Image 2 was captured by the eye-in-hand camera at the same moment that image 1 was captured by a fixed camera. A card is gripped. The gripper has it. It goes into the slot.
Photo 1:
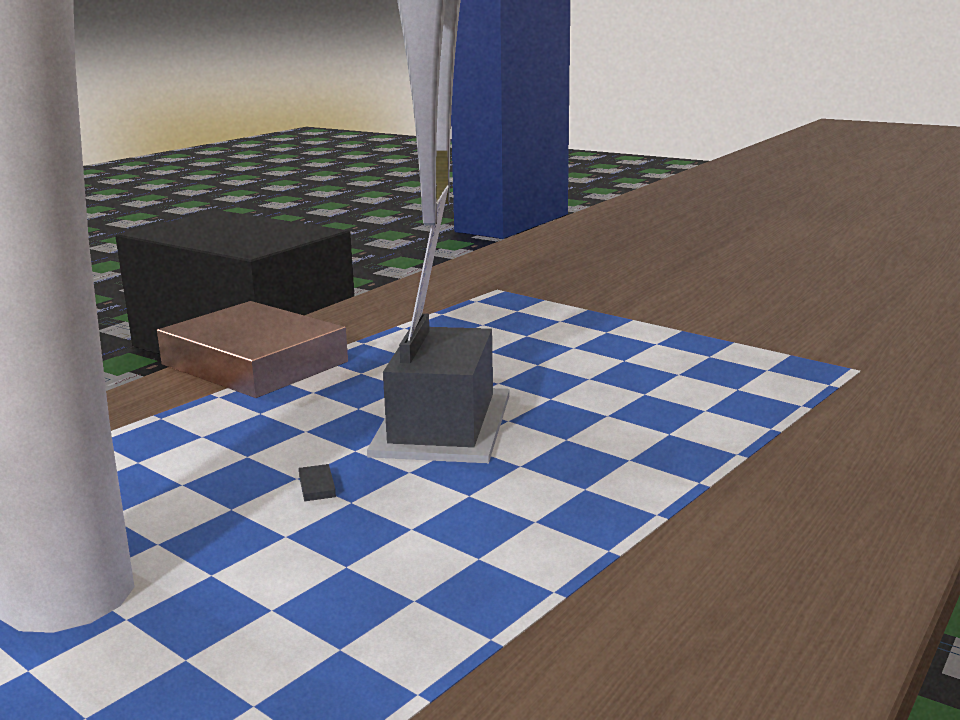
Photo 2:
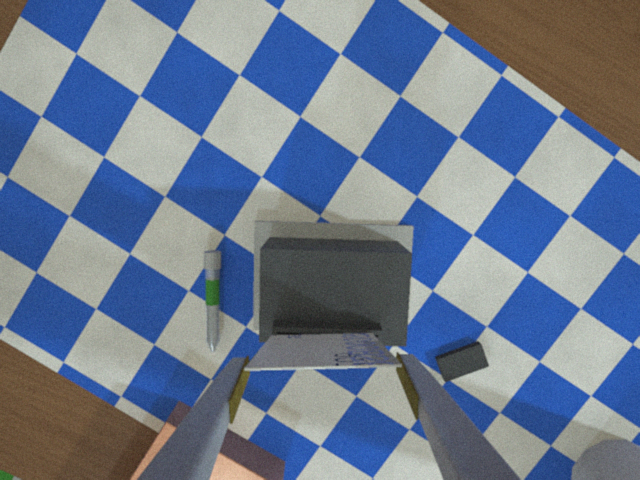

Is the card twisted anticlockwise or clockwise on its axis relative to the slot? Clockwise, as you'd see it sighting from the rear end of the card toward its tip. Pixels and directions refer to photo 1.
Anticlockwise
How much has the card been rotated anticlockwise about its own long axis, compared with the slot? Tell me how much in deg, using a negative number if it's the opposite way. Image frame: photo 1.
3
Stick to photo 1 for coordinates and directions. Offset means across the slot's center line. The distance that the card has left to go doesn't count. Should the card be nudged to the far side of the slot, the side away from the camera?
No
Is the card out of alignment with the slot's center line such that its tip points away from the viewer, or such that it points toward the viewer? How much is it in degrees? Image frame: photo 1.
2° away
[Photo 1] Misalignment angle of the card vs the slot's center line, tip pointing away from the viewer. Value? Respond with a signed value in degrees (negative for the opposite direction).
2
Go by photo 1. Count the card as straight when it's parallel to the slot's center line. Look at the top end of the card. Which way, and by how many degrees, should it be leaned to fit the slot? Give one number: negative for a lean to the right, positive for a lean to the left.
+13°
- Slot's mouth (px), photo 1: (414, 328)
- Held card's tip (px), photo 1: (415, 326)
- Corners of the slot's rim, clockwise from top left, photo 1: (421, 315), (424, 315), (406, 342), (404, 342)
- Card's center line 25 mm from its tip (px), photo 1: (423, 289)
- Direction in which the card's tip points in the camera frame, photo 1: [-0.21, 0.90, 0.38]
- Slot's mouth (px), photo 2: (327, 334)
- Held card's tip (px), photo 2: (321, 335)
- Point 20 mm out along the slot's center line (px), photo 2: (327, 349)
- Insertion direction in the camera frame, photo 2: [0.00, -0.15, 0.99]
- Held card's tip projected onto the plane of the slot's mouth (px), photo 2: (321, 334)
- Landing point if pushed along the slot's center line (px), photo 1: (415, 326)
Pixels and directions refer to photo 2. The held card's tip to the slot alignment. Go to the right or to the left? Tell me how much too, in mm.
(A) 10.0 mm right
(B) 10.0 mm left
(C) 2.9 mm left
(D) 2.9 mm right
D
